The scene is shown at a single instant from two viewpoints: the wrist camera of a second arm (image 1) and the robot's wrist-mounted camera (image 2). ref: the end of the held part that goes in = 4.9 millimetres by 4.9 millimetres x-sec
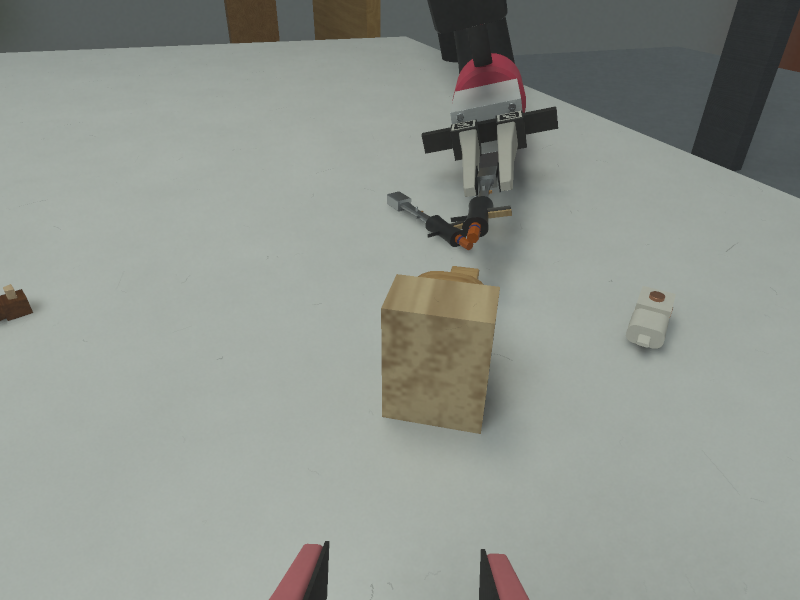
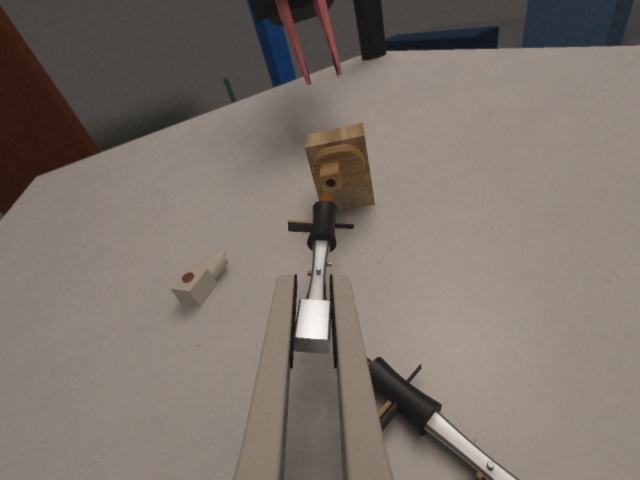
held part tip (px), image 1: (472, 238)
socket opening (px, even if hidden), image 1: (464, 278)
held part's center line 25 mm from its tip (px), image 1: (478, 214)
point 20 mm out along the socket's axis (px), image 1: (470, 254)
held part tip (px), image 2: (326, 197)
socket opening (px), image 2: (330, 183)
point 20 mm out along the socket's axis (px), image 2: (329, 202)
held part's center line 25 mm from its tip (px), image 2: (323, 228)
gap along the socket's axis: 24 mm
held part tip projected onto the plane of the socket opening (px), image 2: (328, 174)
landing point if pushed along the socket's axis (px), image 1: (465, 266)
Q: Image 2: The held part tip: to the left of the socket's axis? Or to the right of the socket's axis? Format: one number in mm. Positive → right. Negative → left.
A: -2
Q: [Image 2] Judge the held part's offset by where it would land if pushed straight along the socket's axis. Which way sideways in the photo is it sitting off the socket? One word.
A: left
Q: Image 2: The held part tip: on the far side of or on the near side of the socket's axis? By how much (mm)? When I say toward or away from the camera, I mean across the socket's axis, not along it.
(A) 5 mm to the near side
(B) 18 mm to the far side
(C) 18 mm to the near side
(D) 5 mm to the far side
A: A
